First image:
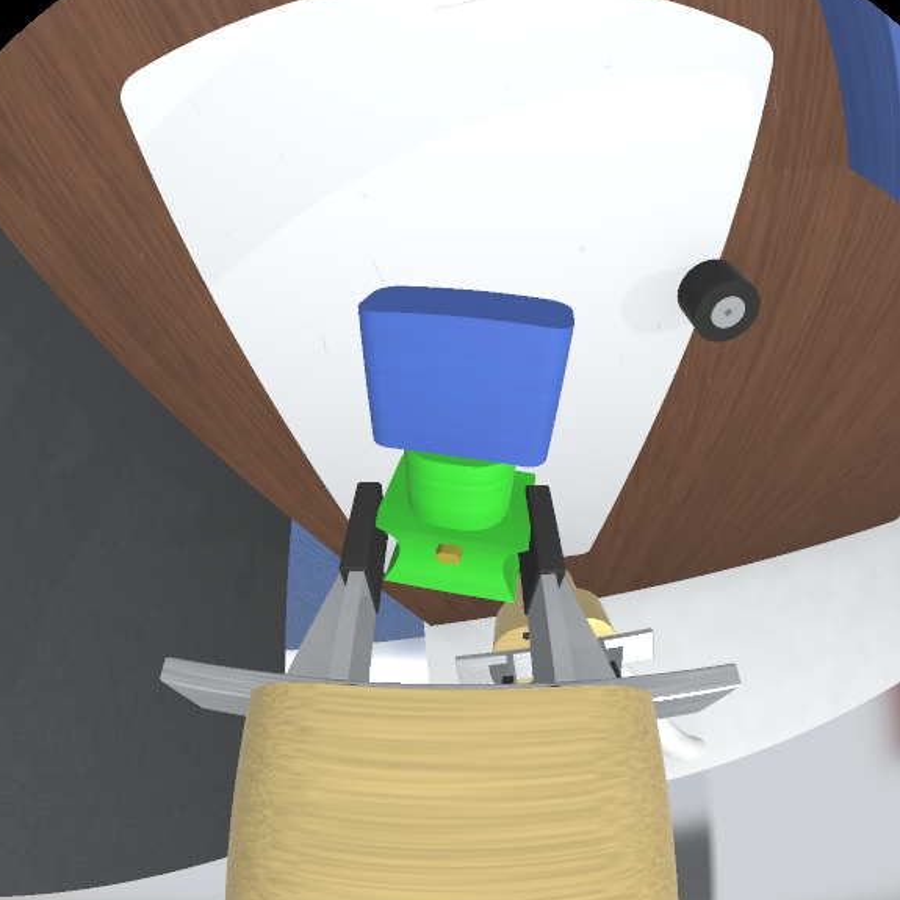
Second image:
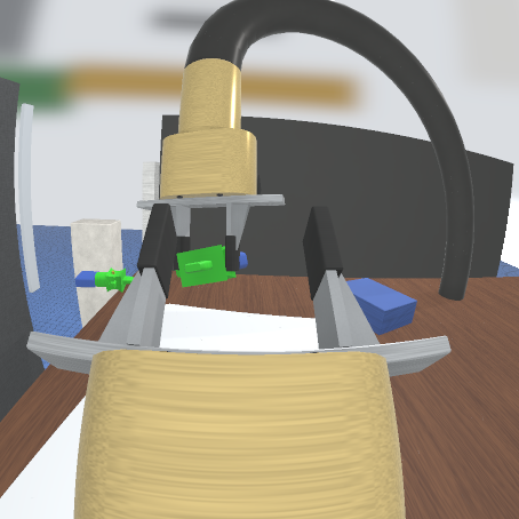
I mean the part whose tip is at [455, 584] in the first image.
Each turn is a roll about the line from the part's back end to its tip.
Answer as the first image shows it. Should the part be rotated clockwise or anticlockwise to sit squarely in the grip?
Anticlockwise
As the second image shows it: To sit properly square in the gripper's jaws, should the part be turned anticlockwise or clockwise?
Clockwise
